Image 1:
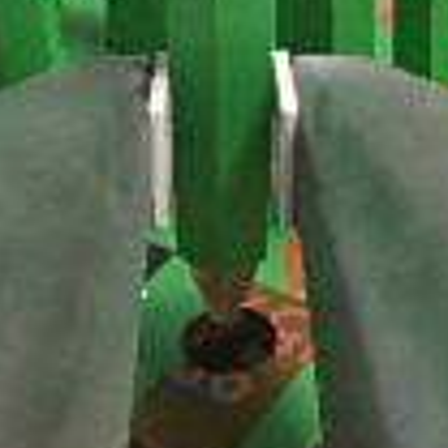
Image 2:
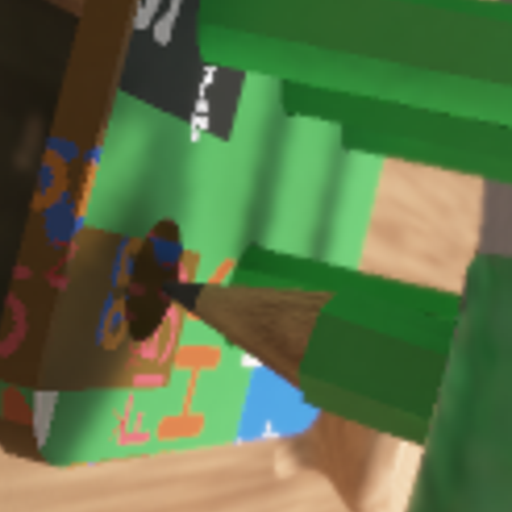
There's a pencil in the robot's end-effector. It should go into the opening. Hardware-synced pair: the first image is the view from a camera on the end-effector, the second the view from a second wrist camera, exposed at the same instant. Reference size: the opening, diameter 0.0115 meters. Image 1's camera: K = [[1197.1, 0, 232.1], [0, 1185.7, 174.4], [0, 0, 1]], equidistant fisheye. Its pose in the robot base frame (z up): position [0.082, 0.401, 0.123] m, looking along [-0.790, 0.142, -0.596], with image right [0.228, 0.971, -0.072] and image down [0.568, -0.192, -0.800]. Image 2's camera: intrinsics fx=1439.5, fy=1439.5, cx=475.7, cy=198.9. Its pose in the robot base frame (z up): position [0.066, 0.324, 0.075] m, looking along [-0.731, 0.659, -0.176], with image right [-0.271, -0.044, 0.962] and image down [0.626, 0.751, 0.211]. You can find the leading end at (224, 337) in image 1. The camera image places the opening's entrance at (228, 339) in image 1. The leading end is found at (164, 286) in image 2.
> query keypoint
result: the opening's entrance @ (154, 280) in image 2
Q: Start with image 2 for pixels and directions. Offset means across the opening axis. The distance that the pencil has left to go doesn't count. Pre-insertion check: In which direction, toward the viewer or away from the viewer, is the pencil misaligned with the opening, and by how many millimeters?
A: Toward the viewer, 1.2 mm
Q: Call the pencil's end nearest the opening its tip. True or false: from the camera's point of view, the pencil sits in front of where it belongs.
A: True
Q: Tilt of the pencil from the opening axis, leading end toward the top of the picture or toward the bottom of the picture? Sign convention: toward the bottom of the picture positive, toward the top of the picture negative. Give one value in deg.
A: -6
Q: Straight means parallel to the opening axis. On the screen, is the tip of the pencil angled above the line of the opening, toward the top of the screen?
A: Yes
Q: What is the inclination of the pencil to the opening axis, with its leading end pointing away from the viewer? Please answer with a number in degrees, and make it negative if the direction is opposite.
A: +1
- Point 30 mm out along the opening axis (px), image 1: (207, 128)
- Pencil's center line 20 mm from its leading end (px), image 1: (223, 210)
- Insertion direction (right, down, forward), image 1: [0.07, 0.80, 0.60]
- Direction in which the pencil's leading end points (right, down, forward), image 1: [0.00, 0.75, 0.66]
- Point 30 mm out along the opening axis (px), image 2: (474, 356)
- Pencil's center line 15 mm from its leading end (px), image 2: (316, 341)
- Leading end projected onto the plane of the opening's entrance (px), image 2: (148, 282)
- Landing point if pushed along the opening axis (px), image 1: (225, 346)
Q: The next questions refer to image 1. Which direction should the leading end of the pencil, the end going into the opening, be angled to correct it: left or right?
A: right
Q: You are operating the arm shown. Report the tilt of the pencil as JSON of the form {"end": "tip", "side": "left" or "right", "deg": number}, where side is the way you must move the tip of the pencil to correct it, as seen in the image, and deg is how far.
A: {"end": "tip", "side": "right", "deg": 4}
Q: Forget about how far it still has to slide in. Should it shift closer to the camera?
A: No
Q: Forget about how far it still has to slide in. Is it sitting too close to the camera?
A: Yes
